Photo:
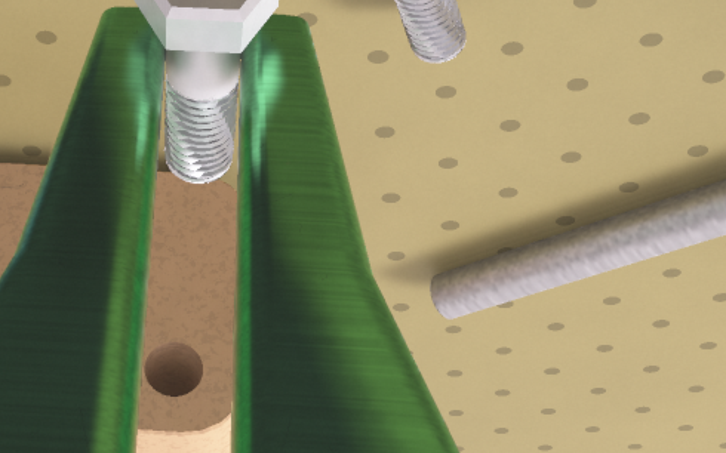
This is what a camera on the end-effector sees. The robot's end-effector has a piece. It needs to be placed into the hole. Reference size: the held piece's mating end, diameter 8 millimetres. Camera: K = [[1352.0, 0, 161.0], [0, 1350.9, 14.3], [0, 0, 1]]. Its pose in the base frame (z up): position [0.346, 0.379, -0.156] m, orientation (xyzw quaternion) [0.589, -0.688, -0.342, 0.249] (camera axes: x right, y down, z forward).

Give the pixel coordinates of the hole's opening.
(173, 368)
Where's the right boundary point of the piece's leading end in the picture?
(232, 157)
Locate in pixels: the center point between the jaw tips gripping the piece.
(204, 27)
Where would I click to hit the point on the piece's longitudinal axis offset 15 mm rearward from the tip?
(202, 76)
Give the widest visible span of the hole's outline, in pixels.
59
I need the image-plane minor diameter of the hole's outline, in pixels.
54
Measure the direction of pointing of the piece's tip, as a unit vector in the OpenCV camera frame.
[0.00, 0.64, 0.76]
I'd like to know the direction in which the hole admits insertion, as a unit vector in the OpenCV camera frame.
[-0.01, 0.64, 0.77]
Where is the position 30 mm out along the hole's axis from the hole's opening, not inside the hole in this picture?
(177, 269)
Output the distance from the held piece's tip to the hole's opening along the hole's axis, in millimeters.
61
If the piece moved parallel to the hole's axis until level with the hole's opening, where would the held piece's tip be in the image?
(186, 384)
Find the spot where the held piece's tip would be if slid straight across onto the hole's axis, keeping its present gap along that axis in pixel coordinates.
(181, 138)
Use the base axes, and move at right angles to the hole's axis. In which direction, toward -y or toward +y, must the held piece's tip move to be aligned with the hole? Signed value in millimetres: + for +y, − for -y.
2
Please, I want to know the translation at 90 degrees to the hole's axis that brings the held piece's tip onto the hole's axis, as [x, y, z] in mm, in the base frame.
[0.4, 2.0, -2.4]
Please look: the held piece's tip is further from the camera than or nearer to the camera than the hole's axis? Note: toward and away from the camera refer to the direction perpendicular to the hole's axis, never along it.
Nearer
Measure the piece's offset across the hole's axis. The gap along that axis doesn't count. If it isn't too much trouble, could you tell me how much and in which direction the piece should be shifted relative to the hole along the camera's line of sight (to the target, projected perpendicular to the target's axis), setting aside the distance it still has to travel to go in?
2 mm away from the camera
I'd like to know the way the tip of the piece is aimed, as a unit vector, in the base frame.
[-0.98, 0.19, 0.00]
